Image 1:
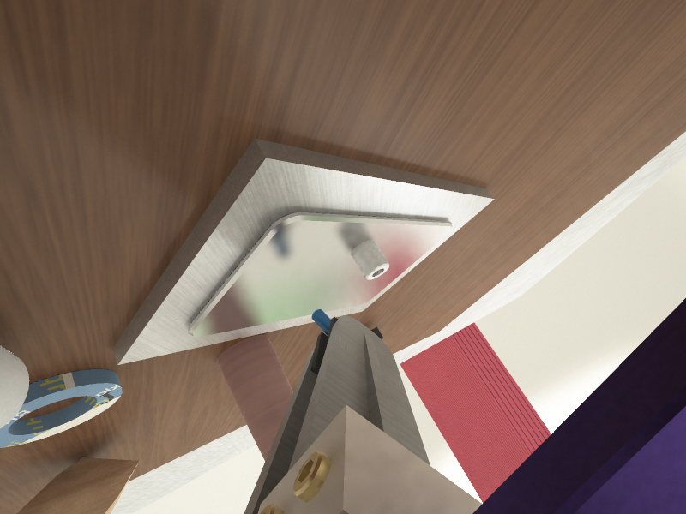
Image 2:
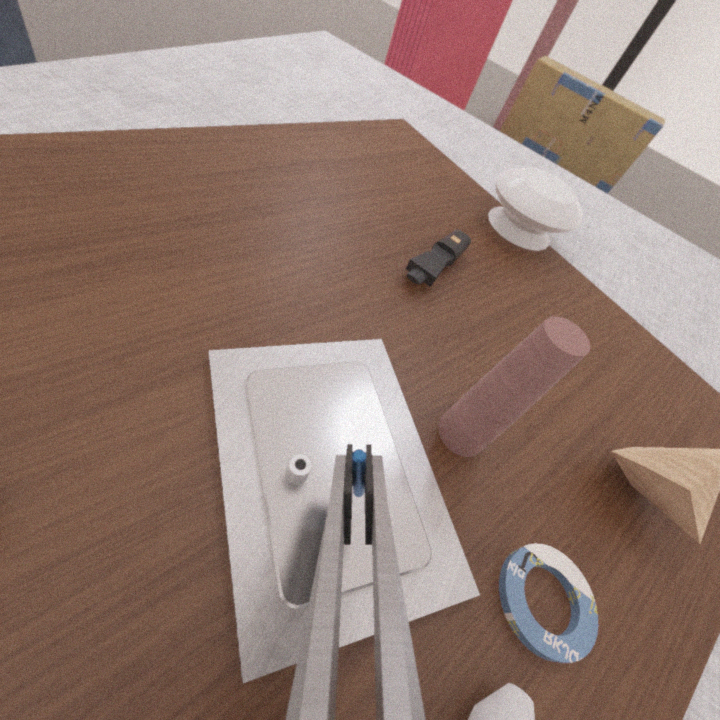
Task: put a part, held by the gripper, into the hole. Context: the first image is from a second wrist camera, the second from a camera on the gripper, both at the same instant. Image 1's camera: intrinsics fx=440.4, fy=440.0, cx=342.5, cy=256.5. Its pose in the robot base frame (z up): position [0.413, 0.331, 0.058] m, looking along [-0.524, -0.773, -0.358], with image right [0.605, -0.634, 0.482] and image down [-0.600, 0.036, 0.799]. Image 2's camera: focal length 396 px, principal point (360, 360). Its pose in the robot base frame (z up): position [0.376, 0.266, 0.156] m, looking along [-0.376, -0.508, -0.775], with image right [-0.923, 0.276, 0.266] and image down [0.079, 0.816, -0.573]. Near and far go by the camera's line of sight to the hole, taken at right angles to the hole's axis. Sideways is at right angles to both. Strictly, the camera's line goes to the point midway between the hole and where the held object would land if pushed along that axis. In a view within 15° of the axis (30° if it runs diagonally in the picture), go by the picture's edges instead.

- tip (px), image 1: (315, 312)
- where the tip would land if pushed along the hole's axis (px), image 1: (314, 309)
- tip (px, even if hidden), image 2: (358, 491)
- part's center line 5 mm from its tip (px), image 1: (326, 323)
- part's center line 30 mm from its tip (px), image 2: (359, 461)
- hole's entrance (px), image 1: (378, 272)
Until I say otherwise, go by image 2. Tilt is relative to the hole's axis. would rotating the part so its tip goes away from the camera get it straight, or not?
no
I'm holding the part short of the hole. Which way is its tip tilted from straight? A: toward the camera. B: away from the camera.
B
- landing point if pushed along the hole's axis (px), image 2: (357, 493)
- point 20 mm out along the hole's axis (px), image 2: (309, 441)
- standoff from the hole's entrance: 1.2 mm
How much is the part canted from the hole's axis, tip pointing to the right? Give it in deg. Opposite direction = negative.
12
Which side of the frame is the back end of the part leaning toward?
Left
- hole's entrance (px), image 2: (300, 464)
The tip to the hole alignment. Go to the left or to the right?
left
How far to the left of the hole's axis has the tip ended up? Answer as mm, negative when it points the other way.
-22.8
